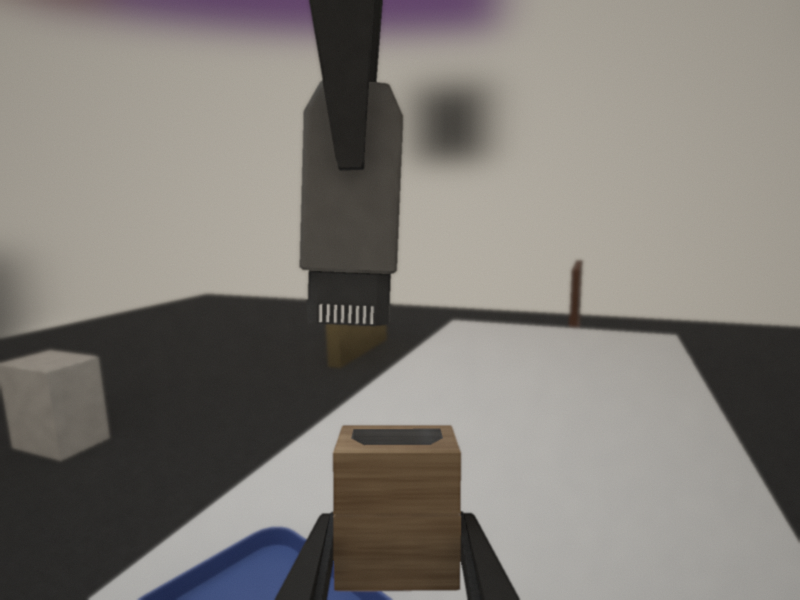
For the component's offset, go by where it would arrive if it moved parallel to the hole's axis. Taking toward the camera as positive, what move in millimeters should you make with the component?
9.6 mm

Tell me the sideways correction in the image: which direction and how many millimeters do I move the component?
Right, 9.7 mm

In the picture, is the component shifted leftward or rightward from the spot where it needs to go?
It's shifted leftward.

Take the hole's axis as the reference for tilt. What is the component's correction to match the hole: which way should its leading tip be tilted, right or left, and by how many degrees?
Right, 2.4 degrees

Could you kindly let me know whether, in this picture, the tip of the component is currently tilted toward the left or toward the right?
The tip is tilted toward the left.

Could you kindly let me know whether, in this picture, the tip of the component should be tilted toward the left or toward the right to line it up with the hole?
The tip should be tilted toward the right.
